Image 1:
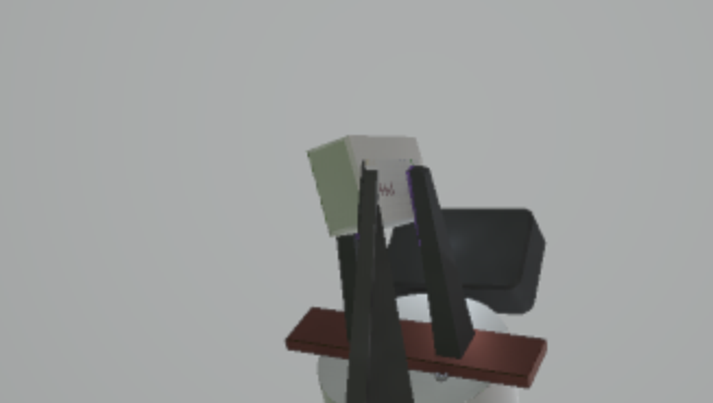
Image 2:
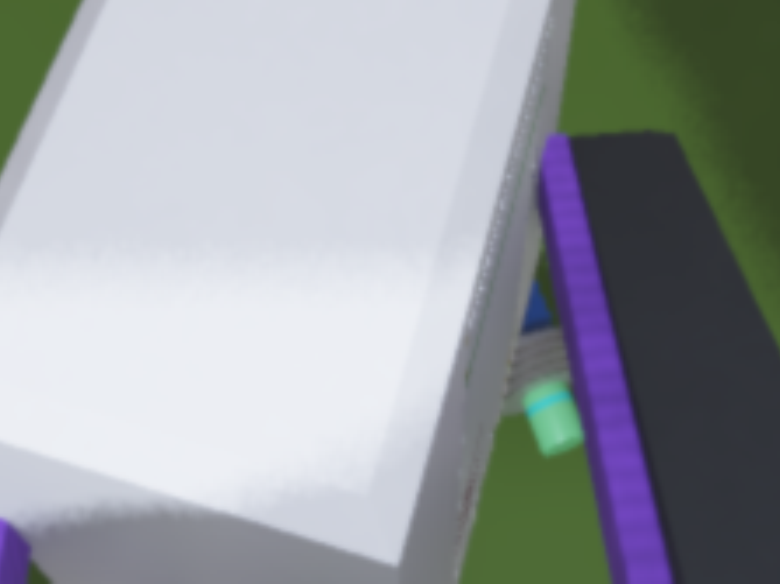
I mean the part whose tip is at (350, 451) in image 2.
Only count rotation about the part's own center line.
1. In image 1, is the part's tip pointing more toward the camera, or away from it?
Toward
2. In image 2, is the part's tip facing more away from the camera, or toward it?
Away
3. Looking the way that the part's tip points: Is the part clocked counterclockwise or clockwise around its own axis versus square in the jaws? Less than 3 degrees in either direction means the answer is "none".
Clockwise
